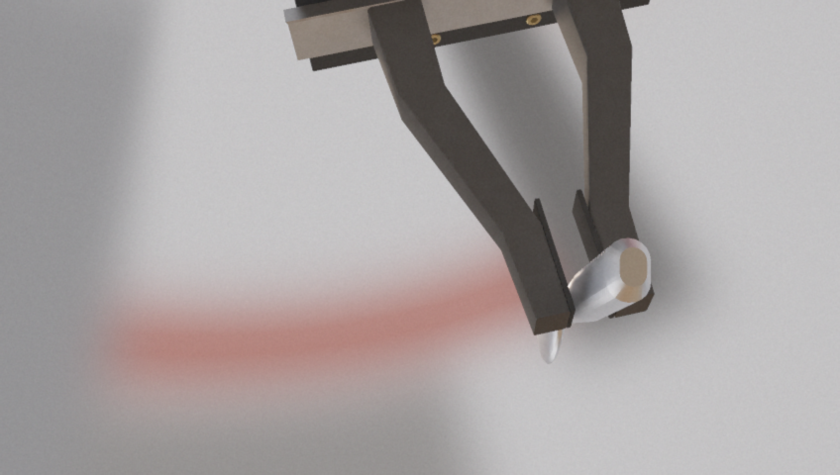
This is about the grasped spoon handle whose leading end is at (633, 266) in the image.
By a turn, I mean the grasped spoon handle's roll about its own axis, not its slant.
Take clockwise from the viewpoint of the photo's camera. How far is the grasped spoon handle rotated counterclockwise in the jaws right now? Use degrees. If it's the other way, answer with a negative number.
-15

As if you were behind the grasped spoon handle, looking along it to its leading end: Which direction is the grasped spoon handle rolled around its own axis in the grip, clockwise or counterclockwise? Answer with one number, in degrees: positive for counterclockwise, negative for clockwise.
15

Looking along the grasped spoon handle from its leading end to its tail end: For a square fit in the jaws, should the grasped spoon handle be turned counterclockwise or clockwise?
Counterclockwise
